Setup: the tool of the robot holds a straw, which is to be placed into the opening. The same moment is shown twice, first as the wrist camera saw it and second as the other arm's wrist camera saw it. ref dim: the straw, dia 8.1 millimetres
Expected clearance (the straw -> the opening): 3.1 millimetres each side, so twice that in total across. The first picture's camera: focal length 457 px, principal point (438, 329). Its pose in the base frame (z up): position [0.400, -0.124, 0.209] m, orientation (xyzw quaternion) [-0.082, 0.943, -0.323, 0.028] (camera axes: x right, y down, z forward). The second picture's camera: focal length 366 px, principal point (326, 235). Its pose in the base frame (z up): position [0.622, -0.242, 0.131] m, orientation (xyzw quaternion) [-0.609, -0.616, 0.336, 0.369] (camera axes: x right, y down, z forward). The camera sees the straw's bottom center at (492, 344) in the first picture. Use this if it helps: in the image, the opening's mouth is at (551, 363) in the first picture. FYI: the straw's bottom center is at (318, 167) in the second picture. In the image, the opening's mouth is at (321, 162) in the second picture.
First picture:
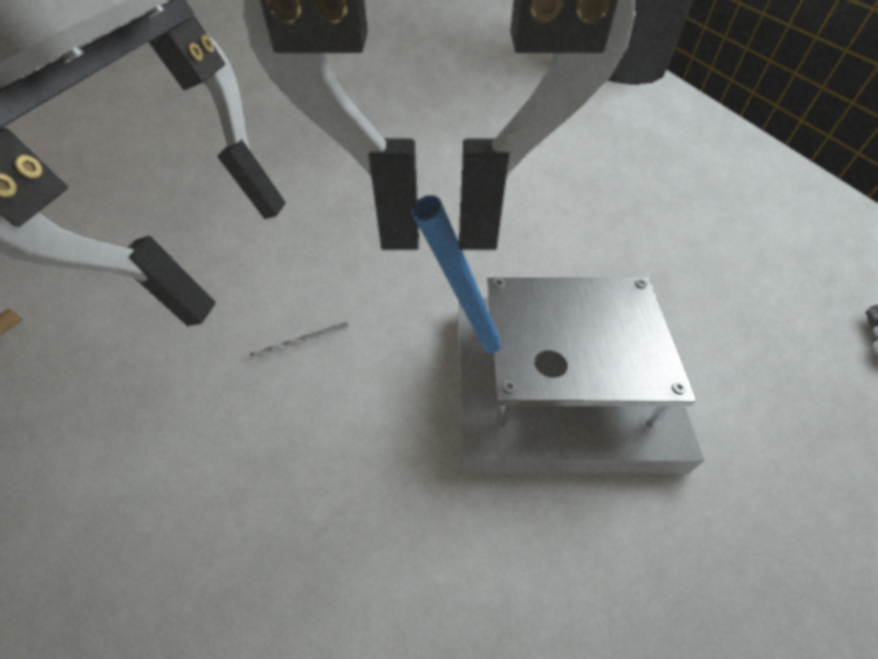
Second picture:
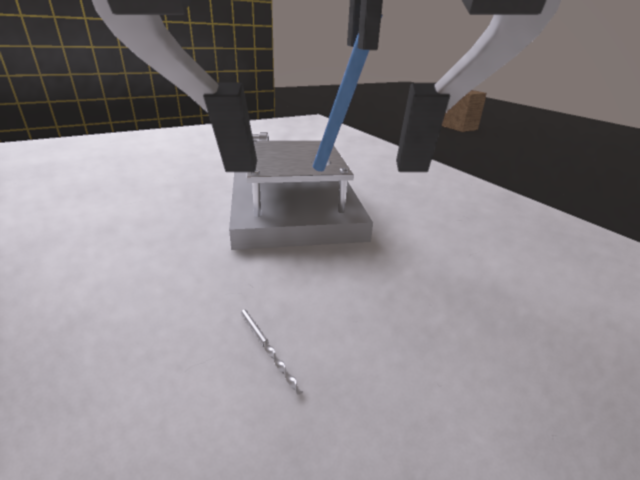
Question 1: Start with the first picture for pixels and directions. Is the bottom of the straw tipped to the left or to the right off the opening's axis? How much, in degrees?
12 degrees right

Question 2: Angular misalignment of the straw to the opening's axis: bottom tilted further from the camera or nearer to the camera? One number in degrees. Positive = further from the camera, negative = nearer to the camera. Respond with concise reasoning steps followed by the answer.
Bottom at (492, 344)
50 mm back along its center line: (465, 287)
If it were straight, that would be at (505, 257)
The difference has a component of 31.1 px nearer to the camera
At about 2.15 px/mm, that's 31.1 / 2.15 = 14.5 mm
Its back end leans asin(14.5 / 50) = 17° that way, so its bottom points further from the camera
=> 17
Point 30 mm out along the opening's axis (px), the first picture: (566, 319)
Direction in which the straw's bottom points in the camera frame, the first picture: [0.28, 0.40, 0.87]
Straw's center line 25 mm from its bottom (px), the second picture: (330, 133)
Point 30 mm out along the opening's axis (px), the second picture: (323, 119)
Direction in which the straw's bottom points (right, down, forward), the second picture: [-0.30, 0.68, 0.67]
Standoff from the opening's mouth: 5.3 mm
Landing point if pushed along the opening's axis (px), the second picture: (318, 175)
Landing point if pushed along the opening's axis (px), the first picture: (491, 351)

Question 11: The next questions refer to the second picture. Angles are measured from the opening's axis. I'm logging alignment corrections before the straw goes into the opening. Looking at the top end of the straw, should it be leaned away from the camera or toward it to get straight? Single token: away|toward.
away

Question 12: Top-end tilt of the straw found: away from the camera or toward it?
The top end is tilted 14° toward the camera.
